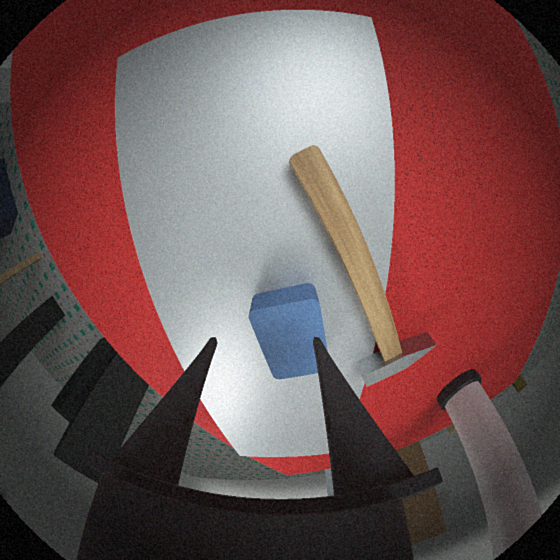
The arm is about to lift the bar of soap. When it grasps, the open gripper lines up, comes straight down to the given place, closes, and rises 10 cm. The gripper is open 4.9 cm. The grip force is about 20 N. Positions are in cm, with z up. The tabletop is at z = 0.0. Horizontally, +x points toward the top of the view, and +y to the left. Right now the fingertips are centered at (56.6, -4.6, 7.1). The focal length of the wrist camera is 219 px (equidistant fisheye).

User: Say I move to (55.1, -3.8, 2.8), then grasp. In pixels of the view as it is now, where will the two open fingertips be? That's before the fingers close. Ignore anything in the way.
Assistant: (225, 315) and (293, 315)

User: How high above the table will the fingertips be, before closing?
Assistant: 2.8 cm

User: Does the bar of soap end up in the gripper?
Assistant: No.
